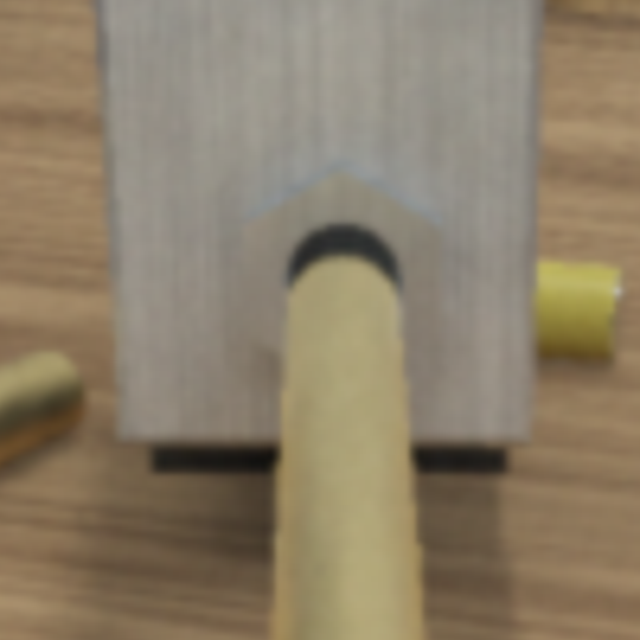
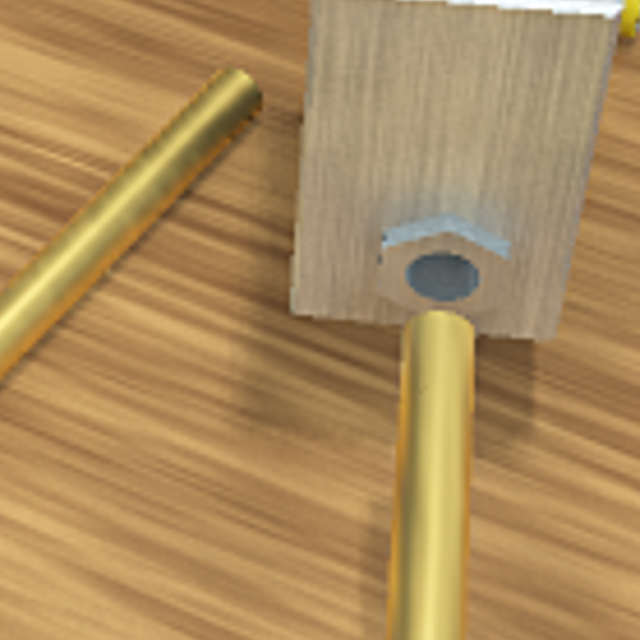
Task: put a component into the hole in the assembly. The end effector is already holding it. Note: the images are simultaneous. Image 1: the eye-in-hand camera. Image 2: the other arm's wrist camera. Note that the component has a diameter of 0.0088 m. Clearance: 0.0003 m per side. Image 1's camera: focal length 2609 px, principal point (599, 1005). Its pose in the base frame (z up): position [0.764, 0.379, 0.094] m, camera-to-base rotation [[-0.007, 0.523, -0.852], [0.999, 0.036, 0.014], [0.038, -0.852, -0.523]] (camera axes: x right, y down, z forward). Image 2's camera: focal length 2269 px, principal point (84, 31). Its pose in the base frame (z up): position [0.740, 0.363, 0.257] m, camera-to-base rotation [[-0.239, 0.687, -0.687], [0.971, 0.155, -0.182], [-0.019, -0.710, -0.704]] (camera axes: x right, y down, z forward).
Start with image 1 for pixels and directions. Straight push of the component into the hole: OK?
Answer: Yes. It's lined up and straight, so guide it straight in.
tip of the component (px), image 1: (343, 313)
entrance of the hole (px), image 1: (343, 281)
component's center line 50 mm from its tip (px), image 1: (347, 557)
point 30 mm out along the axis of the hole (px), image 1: (345, 403)
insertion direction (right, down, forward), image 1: [-0.09, -0.52, 0.85]
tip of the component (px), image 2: (439, 333)
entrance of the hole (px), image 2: (442, 277)
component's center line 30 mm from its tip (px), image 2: (430, 543)
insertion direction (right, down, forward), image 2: [0.15, -0.70, 0.70]
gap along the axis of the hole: 9.0 mm
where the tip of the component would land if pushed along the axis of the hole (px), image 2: (442, 276)
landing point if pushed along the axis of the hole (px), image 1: (342, 280)
